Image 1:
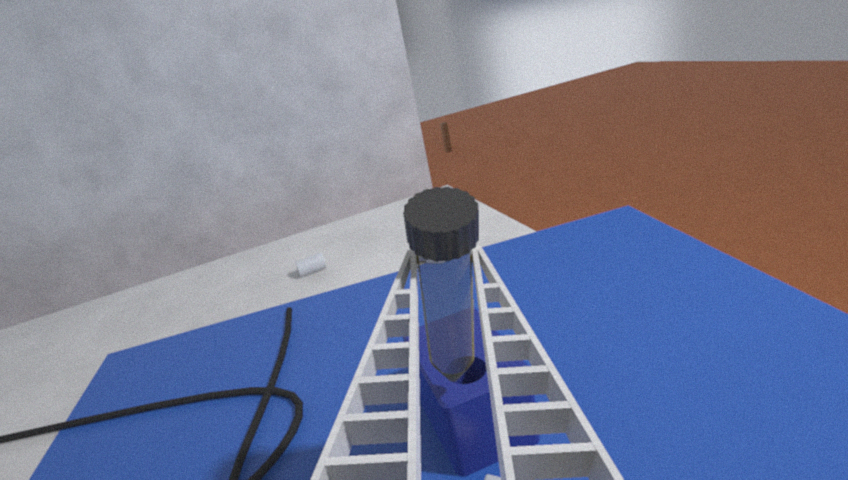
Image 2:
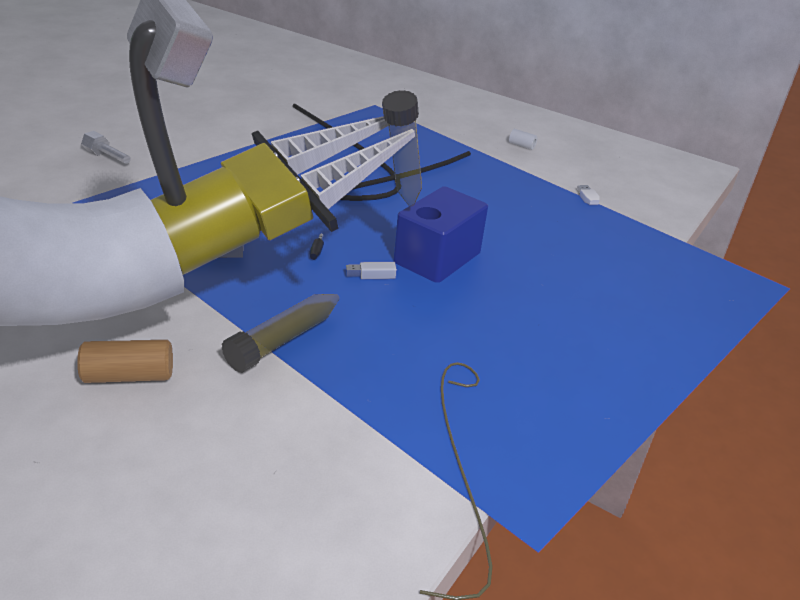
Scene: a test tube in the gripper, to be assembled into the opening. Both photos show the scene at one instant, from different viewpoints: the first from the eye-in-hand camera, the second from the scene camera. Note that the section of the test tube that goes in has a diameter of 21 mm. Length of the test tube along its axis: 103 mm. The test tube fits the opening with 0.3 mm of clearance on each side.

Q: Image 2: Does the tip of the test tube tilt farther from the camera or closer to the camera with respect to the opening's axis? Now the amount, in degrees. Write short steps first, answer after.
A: If it were straight, the test tube would be seen about 61° from end-on
It's seen about 47° from end-on
Its rear end leans 61 - 47 = 14° closer to the camera, so its tip points farther from the camera
Answer: 14° farther
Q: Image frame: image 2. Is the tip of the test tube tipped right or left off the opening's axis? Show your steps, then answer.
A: Tip at [411, 204]
50 mm back along its center line: [405, 157]
If it were straight, that would be at [416, 149]
The difference has a component of 9.8 px left
At about 1.27 px/mm, that's 9.8 / 1.27 = 7.7 mm
Its rear end leans asin(7.7 / 50) = 9° that way, so its tip points right
Answer: right
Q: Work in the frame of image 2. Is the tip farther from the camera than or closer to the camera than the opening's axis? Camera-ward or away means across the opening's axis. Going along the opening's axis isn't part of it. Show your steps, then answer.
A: Image 2: tip at [411, 204], opening at [428, 213]
Image 1: tip at [453, 377], opening at [466, 369]
Let g be the gap along the axis, d the offset away from image 2's camera, and s the offset to the right in image 2
s ≈ -15.3 mm
In image 2 it looks 5.5 mm out along the axis: 0.87 g + 0.49 d + 0.01 s = 5.5
In image 1 it looks -6.8 mm across the axis (right is positive): -0.76 d + 0.66 s = -6.8
Solving: g = 8.9 mm, d = -4.3 mm
Answer: closer
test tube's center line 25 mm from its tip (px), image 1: [450, 345]
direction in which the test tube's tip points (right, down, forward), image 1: [0.08, 0.75, 0.65]
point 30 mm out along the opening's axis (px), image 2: [432, 181]
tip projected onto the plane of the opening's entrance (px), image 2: [410, 213]
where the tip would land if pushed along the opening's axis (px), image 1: [456, 391]
